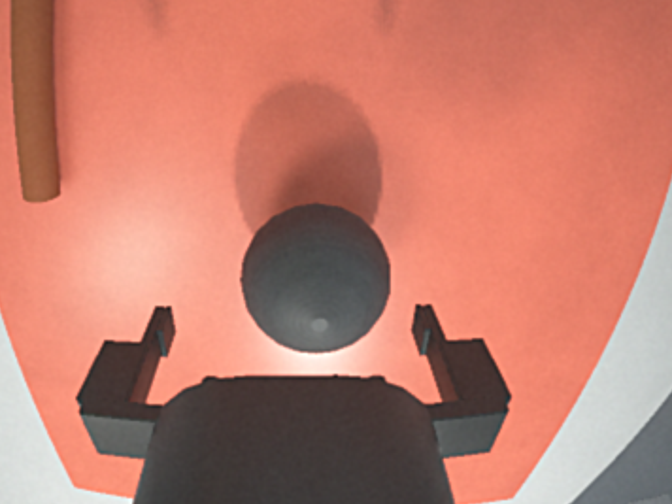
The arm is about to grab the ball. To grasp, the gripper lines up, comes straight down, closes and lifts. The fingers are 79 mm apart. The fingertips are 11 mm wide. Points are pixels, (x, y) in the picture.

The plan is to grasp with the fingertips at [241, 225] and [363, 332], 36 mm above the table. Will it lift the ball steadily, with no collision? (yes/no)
yes
